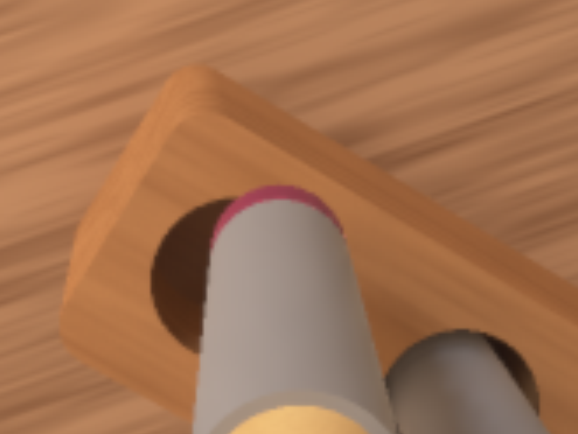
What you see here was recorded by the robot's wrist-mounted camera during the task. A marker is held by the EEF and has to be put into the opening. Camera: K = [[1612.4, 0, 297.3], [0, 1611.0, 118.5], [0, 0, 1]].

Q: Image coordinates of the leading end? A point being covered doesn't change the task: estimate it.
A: (278, 249)
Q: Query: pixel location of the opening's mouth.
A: (235, 280)
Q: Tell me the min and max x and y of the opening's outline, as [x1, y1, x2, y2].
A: [150, 198, 320, 361]
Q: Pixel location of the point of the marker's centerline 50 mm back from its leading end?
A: (287, 352)
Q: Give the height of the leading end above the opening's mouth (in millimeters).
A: 11.2 mm
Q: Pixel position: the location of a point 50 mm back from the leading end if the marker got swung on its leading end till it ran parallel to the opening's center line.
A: (314, 361)
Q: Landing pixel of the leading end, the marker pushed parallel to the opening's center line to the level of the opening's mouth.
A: (272, 230)
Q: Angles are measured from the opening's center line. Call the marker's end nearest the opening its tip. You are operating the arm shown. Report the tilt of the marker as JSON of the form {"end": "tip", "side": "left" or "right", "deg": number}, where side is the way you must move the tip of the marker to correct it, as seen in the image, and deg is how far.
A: {"end": "tip", "side": "left", "deg": 3}
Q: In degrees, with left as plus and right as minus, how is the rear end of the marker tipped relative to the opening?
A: +3°
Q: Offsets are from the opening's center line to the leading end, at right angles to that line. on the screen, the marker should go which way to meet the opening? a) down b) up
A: a
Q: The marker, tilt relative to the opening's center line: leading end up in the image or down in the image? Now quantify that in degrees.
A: down, 1°
